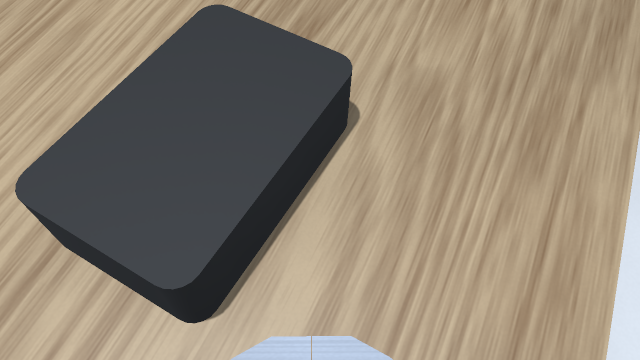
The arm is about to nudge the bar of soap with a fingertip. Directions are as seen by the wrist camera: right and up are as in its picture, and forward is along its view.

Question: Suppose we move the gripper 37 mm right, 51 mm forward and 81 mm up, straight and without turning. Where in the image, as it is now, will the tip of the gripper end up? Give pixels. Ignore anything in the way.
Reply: (438, 25)

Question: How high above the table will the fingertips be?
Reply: 18 mm

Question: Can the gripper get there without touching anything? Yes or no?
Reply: Yes

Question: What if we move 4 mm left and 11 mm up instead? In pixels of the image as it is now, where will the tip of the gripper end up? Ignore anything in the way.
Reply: (291, 303)

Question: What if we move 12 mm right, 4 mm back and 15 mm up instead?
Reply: (376, 285)
